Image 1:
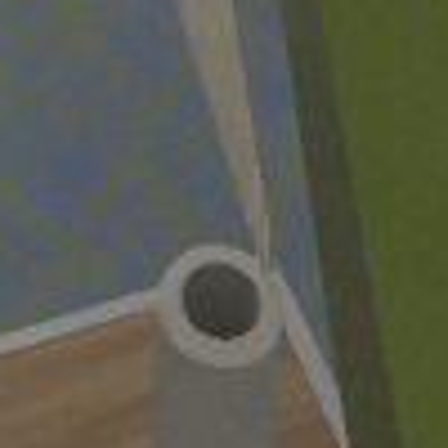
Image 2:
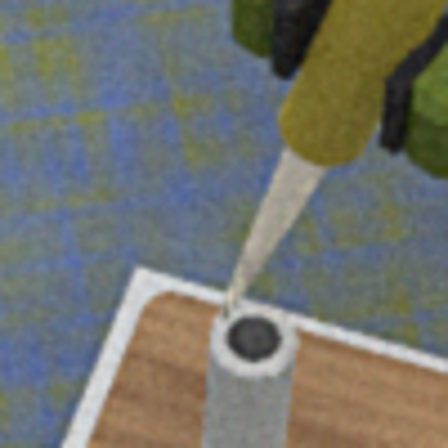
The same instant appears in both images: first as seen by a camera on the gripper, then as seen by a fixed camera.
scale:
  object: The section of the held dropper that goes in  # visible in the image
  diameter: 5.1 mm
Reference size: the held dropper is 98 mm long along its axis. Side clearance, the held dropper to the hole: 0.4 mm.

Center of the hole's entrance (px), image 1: (220, 300)
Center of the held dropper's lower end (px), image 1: (269, 269)
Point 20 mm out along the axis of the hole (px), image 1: (234, 115)
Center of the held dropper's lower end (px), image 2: (222, 317)
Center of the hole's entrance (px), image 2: (253, 338)
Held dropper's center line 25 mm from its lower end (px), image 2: (274, 218)
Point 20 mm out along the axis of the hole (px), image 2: (264, 237)
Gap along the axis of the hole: 2.1 mm
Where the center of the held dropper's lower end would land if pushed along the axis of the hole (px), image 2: (221, 327)
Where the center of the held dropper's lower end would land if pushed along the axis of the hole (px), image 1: (267, 287)
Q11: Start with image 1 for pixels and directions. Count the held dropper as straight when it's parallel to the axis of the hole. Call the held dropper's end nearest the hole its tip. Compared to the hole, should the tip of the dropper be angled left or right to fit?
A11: Left.
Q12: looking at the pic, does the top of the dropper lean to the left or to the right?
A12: left
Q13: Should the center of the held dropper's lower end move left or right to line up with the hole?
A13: Left
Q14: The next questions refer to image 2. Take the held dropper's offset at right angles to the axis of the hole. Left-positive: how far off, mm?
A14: 3.6 mm
